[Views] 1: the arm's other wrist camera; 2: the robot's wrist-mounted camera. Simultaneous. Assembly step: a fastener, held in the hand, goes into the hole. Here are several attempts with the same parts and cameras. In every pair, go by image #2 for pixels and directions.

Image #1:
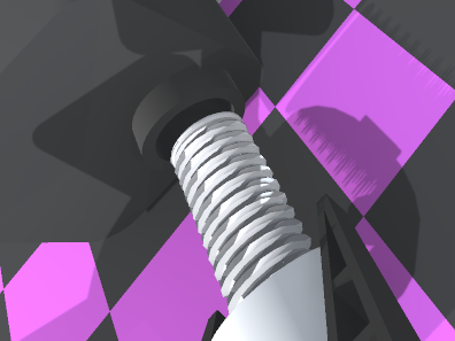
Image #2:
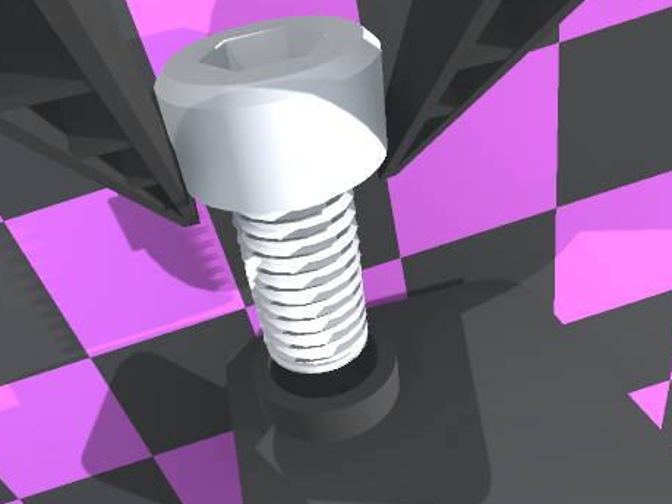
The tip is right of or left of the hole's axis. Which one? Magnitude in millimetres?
0.4 mm left

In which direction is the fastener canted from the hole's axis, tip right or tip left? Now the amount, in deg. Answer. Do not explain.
0°

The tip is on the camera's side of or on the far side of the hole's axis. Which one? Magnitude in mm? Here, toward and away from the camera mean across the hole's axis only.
2.6 mm to the far side

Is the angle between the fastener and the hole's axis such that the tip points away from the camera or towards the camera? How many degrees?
2° away
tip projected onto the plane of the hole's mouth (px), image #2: [318, 347]

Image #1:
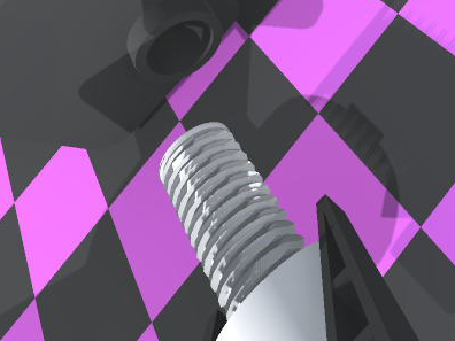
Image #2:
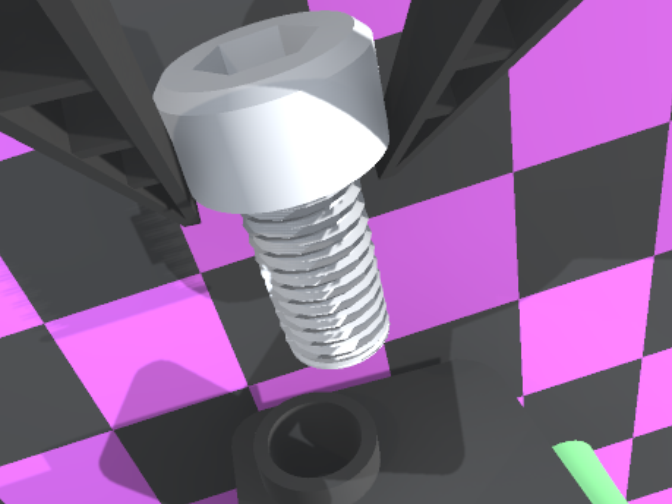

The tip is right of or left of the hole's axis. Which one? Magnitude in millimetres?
9.1 mm right

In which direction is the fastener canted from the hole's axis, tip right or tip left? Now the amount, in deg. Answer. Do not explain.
5° right

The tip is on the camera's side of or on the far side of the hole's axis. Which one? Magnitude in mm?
2.0 mm to the camera's side

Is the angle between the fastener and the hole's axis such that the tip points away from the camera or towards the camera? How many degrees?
3° away
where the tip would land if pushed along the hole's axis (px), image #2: [356, 436]

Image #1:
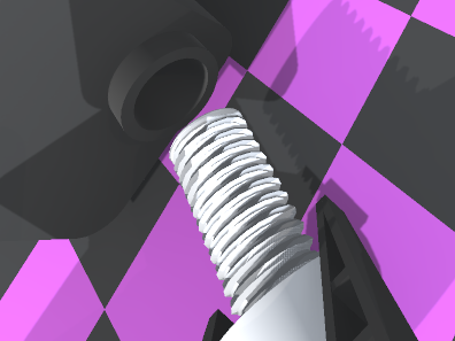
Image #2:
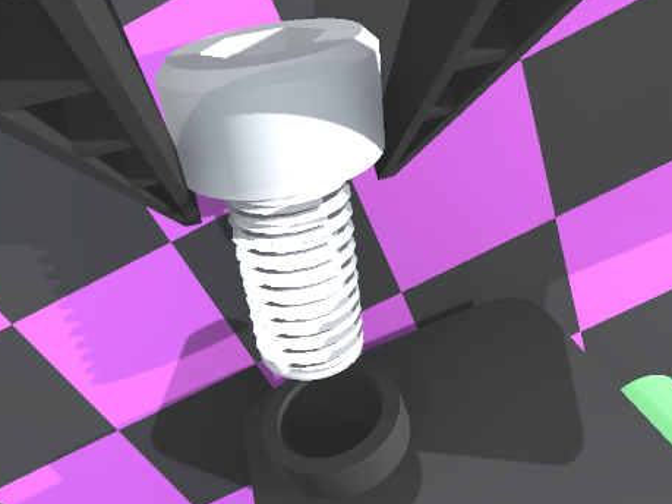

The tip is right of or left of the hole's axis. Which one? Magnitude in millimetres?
2.3 mm right

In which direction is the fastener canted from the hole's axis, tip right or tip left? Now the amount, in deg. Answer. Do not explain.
12° left

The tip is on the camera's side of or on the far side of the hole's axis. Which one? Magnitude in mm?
5.0 mm to the far side
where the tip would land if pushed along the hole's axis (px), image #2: [331, 388]

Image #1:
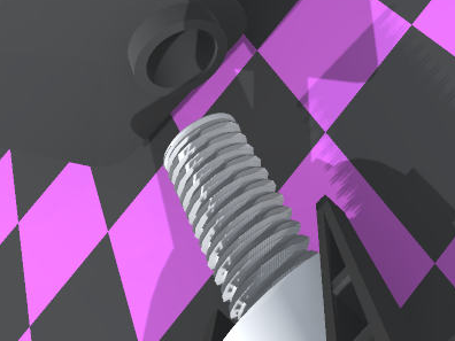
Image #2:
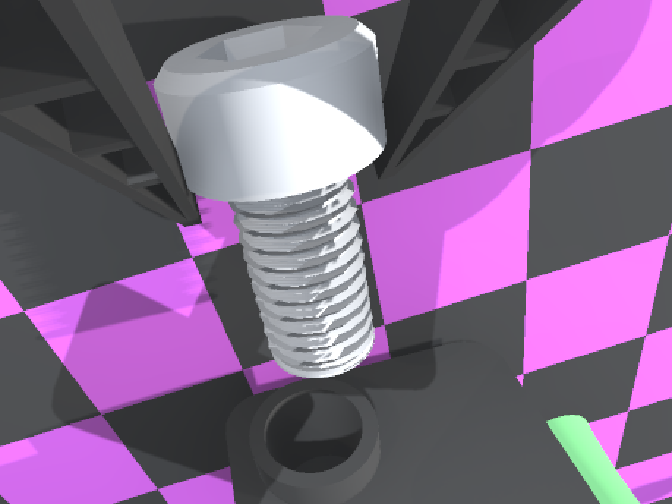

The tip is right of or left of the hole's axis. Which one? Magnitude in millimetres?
5.2 mm right

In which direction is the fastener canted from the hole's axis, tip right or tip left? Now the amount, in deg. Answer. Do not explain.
1° right

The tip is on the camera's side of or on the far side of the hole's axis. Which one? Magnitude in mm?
0.4 mm to the far side

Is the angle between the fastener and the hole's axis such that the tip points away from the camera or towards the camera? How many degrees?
7° towards
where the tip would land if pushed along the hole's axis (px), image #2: [336, 422]

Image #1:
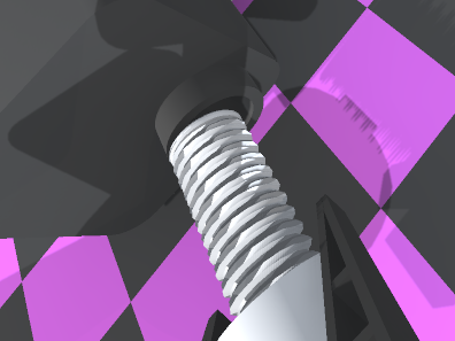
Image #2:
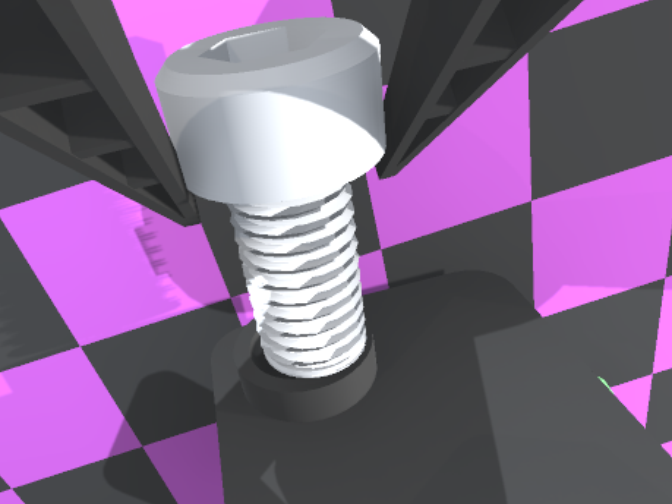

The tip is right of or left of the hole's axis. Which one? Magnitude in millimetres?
2.2 mm right

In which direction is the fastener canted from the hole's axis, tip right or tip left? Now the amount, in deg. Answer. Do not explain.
1° left

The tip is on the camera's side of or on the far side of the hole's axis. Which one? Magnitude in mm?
4.1 mm to the camera's side

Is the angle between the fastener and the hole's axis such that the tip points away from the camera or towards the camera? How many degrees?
0°
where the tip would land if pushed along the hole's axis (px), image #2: [316, 351]
